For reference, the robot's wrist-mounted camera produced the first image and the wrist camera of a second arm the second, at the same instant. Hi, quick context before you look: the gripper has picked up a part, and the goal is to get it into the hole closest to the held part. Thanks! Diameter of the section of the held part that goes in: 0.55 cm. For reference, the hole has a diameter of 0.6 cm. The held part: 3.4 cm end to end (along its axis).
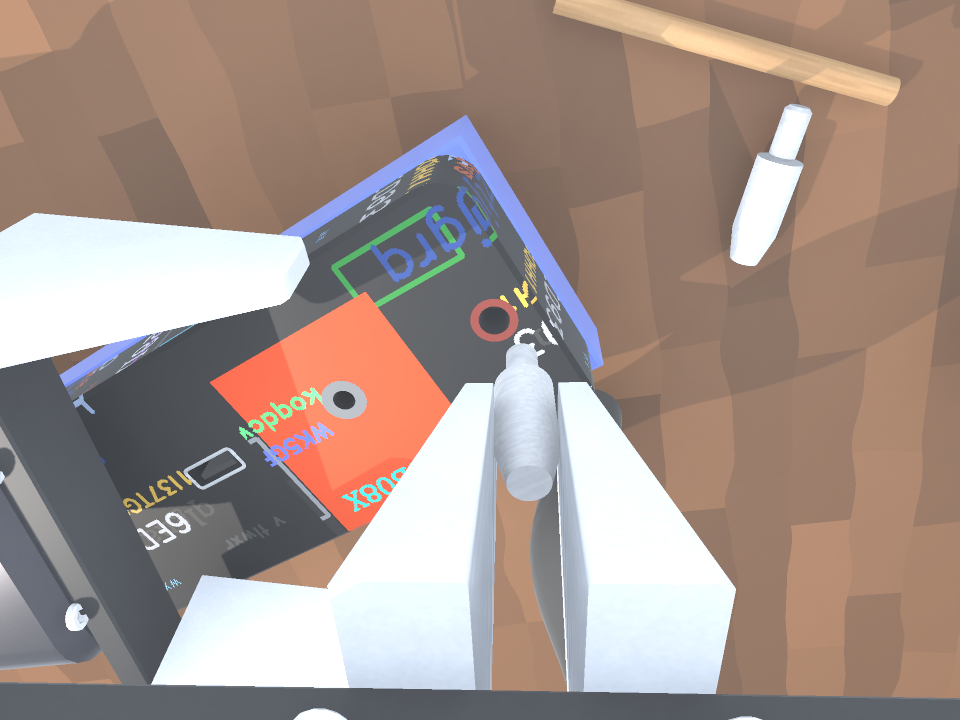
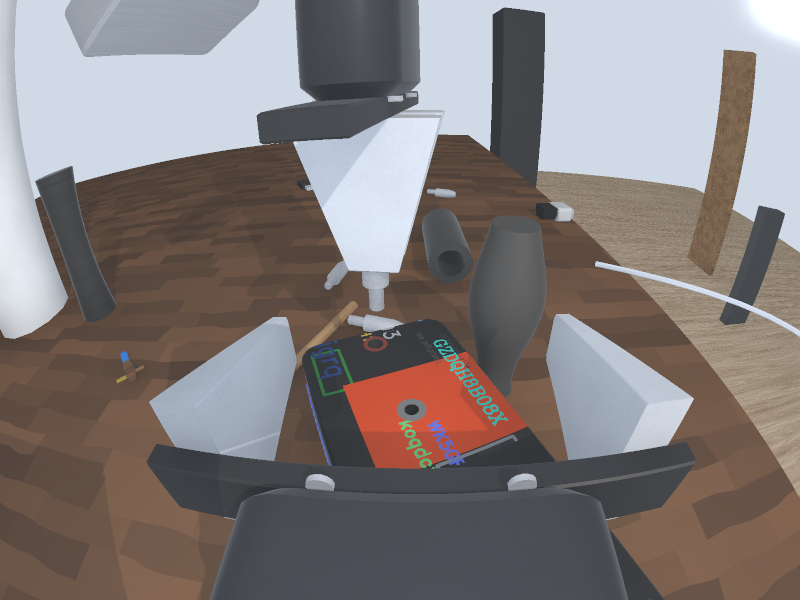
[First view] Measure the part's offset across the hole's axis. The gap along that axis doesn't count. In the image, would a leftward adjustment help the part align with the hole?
Yes
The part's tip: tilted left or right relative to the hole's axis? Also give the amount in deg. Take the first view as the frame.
2° left
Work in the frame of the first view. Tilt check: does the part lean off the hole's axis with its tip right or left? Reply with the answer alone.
Left
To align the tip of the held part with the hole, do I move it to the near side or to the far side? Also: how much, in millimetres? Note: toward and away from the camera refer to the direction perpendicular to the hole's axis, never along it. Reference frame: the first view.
0 mm
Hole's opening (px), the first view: (494, 320)
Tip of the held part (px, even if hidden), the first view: (521, 354)
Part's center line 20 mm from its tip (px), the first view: (525, 421)
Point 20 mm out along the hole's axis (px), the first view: (490, 375)
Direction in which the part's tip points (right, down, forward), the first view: [0.02, -0.51, 0.86]
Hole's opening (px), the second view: (375, 343)
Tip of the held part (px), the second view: (377, 309)
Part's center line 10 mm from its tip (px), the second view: (375, 285)
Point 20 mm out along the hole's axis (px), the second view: (372, 299)
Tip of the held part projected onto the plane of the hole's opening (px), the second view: (378, 335)
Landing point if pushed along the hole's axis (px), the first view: (521, 321)
